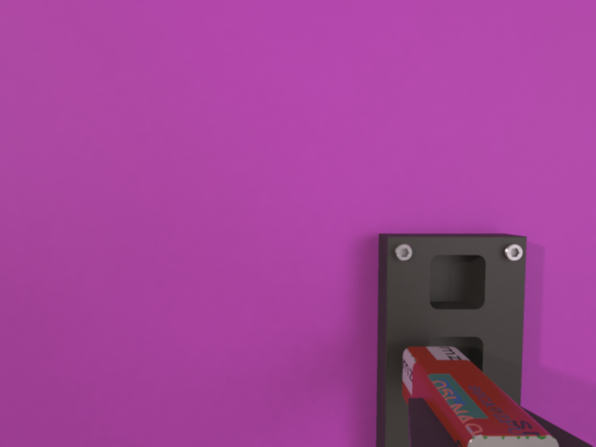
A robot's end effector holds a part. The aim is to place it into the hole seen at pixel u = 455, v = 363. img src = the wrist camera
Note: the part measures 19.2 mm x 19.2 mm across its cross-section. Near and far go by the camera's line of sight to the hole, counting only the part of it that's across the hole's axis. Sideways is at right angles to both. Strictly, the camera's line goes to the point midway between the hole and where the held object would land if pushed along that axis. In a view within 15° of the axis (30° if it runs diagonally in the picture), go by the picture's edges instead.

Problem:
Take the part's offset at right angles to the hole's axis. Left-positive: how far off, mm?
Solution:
9.0 mm
